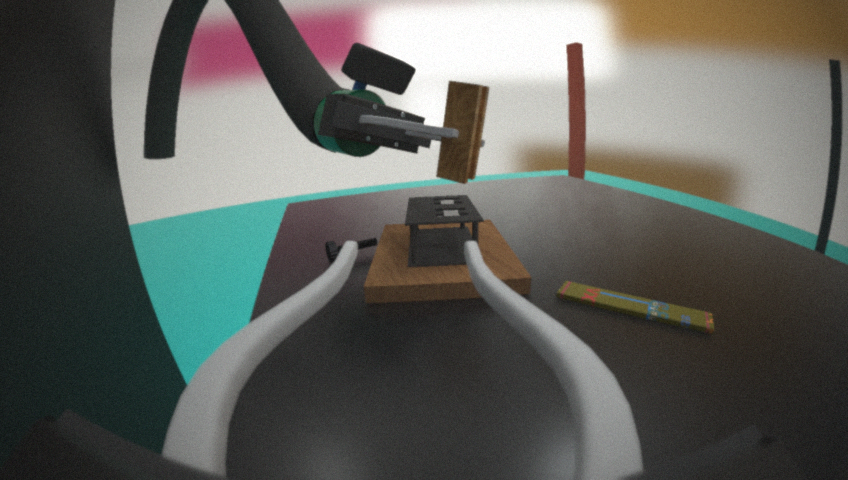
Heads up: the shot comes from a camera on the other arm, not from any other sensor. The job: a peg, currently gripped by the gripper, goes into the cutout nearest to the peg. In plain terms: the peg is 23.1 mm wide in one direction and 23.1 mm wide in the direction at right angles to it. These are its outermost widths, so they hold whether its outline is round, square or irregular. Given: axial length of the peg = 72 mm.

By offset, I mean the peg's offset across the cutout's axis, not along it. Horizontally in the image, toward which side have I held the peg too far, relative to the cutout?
The right.
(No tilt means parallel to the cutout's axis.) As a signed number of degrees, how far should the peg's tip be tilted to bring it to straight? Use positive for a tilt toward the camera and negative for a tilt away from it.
+7°
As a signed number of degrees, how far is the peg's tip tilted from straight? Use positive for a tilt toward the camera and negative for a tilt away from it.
-7°
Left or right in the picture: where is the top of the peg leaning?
Right
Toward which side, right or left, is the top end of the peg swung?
right
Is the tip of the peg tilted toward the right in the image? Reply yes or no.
no
